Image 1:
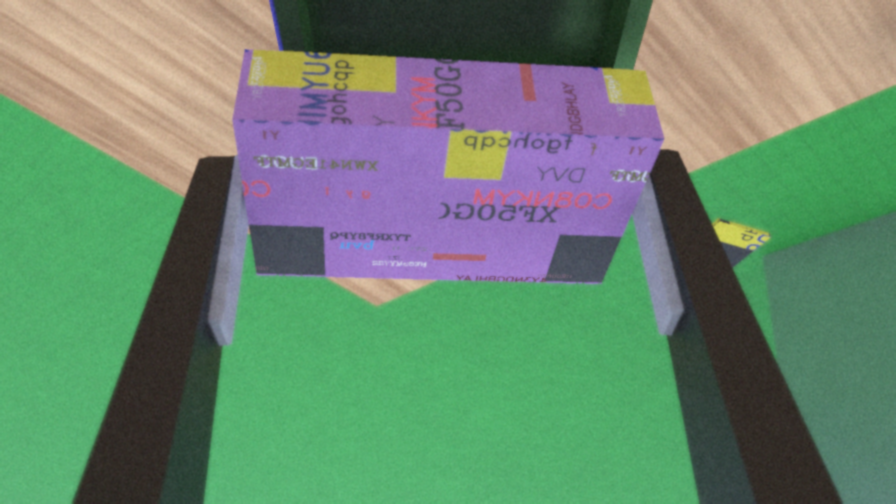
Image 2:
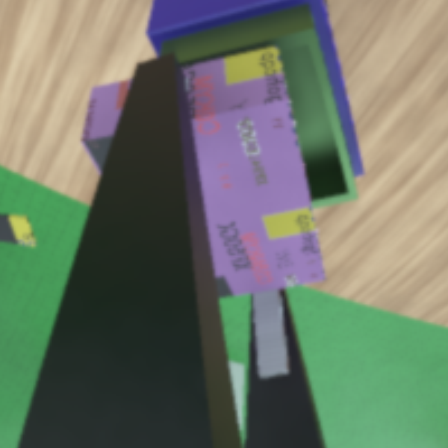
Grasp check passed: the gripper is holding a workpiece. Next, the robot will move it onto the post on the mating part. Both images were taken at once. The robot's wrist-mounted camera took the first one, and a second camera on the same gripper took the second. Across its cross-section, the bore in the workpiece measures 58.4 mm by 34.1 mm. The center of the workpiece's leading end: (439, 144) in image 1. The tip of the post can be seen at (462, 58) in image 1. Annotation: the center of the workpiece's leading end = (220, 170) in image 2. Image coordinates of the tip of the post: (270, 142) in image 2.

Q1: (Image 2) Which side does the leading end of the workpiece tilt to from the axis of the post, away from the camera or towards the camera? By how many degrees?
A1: 1° away

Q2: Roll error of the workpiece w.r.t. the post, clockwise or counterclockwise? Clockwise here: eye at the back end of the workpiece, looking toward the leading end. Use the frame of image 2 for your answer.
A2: clockwise

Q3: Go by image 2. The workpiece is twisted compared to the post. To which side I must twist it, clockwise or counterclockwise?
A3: Counterclockwise

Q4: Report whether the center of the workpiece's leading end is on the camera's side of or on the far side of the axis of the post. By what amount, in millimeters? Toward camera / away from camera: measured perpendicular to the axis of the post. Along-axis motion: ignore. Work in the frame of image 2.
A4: 0.8 mm to the camera's side

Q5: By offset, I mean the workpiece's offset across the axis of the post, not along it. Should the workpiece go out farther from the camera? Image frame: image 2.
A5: Yes

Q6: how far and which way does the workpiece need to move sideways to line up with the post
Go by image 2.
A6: 11.6 mm right

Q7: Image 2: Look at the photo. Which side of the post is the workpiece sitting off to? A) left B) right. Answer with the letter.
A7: A

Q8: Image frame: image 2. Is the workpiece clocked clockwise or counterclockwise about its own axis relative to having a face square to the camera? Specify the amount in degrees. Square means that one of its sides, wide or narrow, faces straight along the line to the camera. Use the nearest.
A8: 12° counterclockwise

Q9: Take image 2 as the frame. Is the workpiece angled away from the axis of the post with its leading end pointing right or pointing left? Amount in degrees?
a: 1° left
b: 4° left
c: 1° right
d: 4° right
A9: b

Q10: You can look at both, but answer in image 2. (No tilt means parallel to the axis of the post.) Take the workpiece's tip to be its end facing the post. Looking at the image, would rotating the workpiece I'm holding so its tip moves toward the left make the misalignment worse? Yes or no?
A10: Yes

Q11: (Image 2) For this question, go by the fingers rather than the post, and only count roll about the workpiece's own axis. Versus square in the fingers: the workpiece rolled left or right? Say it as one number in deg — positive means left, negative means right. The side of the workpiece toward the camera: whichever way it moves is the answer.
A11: -5
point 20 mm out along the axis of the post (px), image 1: (468, 151)
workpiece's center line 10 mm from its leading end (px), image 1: (441, 188)
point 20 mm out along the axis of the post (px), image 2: (274, 211)
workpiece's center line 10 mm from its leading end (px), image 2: (222, 205)
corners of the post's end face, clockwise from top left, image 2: (157, 68), (314, 28), (358, 199), (238, 223)
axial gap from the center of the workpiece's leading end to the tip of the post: 9.0 mm
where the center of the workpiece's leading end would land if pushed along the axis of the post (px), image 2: (221, 141)
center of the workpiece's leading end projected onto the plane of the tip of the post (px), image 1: (437, 105)
